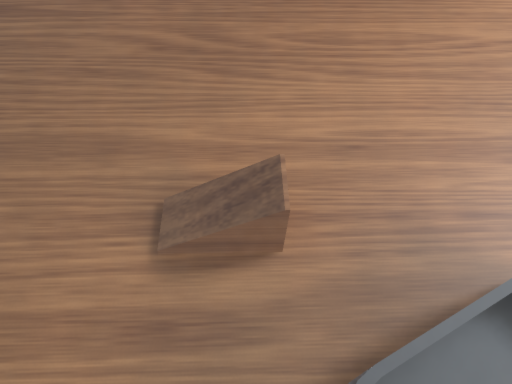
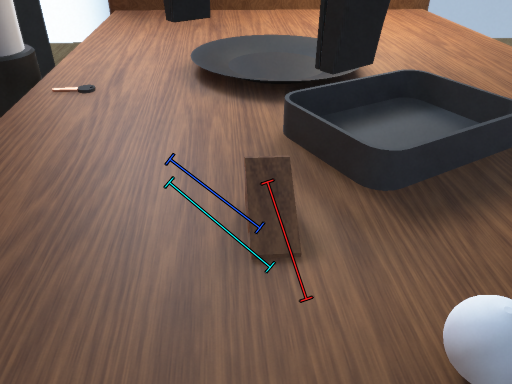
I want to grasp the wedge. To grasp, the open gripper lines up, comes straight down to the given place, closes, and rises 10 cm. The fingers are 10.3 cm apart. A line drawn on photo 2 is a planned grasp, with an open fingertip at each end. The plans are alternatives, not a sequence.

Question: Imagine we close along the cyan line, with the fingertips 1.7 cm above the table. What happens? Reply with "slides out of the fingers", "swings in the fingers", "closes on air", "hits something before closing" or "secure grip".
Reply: closes on air

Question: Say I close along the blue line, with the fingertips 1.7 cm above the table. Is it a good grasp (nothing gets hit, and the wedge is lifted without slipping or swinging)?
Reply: No

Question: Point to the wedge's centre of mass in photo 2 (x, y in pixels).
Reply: [269, 204]
